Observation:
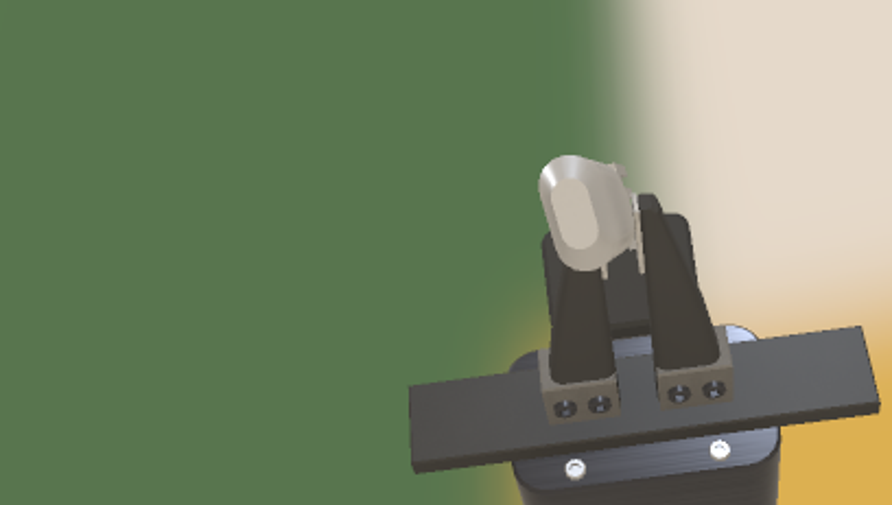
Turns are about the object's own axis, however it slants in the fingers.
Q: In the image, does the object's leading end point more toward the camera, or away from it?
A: Toward

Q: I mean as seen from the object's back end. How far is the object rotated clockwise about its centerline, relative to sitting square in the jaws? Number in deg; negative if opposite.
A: +9

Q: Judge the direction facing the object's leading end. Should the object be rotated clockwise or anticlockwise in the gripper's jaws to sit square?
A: Clockwise

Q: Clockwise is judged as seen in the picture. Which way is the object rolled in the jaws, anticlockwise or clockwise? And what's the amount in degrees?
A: 9° anticlockwise

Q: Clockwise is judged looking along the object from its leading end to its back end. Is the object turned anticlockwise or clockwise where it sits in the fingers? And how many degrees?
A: 9° anticlockwise
